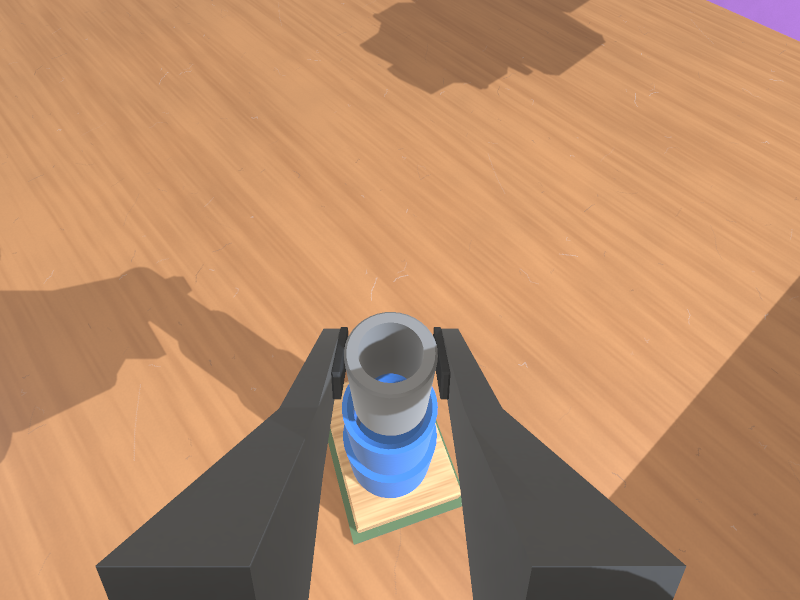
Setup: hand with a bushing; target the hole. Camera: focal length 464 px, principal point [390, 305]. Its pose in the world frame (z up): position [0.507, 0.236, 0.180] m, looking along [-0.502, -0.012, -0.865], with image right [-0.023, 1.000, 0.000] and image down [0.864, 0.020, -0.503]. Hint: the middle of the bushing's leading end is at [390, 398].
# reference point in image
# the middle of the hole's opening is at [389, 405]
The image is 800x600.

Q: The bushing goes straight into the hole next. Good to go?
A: Yes. It's lined up and straight, so slide it straight in.
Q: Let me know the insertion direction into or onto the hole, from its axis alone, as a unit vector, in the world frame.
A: [0.00, 0.00, -1.00]
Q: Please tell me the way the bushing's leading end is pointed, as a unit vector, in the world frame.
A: [0.00, 0.00, -1.00]
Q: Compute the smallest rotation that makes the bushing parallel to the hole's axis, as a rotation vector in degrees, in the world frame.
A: [0, 0, 0]
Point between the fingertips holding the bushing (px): [390, 338]
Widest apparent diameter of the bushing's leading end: 75 px
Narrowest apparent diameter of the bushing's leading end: 72 px
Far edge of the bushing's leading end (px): [390, 363]
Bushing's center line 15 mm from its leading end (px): [390, 373]
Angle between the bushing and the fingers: 55°
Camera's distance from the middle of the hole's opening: 11.5 cm
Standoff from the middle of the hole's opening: 5.5 mm
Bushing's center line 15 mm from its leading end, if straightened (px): [390, 373]
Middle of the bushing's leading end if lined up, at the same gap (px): [389, 398]
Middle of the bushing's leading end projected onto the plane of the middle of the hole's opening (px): [390, 405]
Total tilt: 0°
